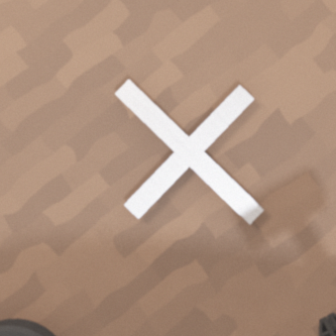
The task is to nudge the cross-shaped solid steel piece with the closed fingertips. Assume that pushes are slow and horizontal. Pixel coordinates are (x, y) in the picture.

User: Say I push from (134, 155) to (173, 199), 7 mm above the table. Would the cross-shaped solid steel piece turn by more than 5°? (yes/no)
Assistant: yes
